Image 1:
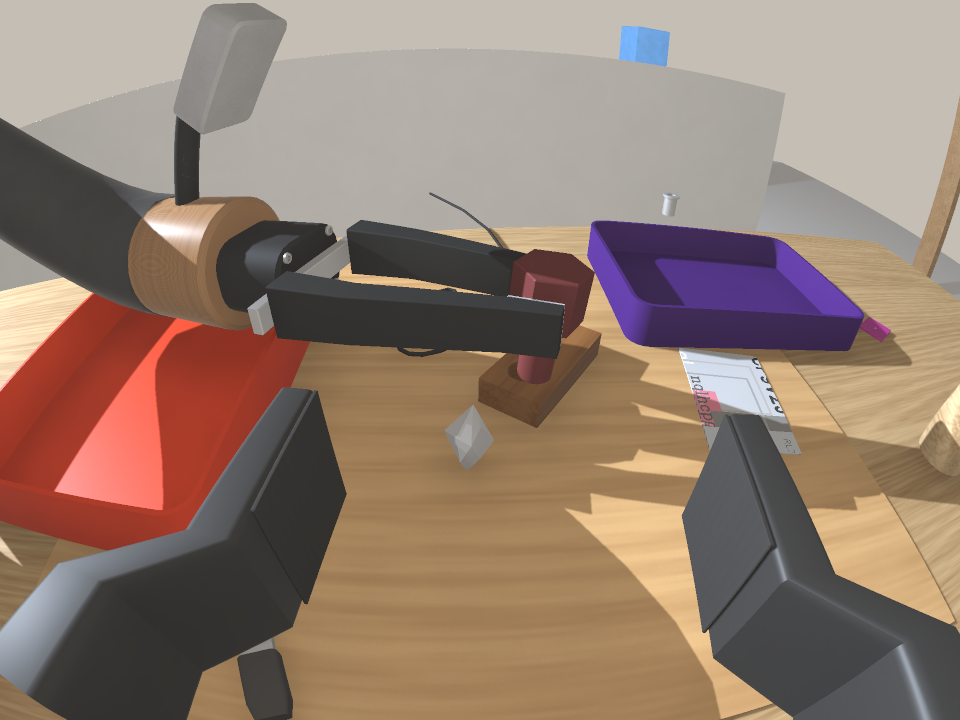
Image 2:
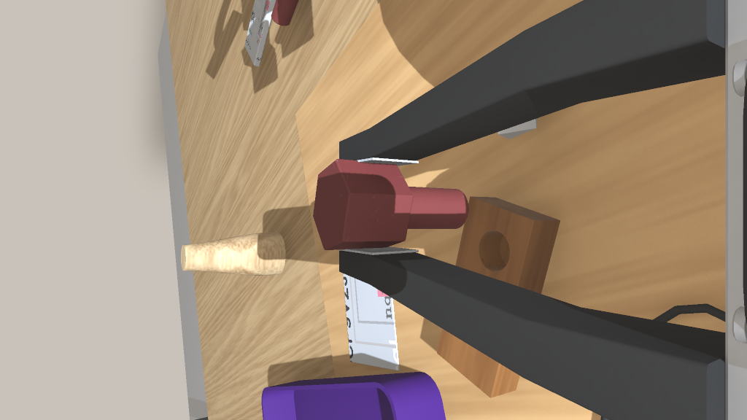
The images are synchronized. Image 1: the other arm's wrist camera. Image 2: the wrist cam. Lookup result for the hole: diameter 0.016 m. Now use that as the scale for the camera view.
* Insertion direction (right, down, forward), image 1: [-0.02, 0.81, 0.59]
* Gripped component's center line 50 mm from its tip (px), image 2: [340, 205]

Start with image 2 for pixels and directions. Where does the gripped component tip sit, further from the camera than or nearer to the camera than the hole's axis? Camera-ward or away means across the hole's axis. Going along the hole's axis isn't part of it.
Further

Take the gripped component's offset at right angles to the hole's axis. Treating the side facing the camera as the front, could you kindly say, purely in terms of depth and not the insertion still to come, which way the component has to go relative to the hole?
Toward the front
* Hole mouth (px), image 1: [523, 371]
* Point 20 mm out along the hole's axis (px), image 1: [526, 336]
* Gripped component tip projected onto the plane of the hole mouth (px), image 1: [531, 394]
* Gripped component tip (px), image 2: [457, 209]
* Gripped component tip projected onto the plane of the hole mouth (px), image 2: [479, 209]
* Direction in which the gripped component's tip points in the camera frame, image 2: [0.88, 0.02, 0.48]
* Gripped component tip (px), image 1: [533, 374]
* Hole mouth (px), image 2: [493, 250]

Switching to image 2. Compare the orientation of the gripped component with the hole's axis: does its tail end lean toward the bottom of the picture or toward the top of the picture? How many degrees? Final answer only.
Up, 1 degree

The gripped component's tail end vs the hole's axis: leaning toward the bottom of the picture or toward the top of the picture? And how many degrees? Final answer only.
Up, 1 degree
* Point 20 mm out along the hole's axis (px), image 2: [455, 253]
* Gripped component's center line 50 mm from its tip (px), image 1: [553, 275]

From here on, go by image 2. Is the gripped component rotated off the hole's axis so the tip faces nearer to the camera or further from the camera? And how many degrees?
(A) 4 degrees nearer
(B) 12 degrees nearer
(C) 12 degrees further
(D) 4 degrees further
A

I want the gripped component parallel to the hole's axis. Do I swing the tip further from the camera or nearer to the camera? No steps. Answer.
Further

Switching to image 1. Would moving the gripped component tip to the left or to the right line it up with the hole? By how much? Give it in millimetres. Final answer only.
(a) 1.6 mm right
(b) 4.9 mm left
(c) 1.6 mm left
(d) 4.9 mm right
b

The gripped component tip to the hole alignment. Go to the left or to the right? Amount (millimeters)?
Left, 4.9 mm
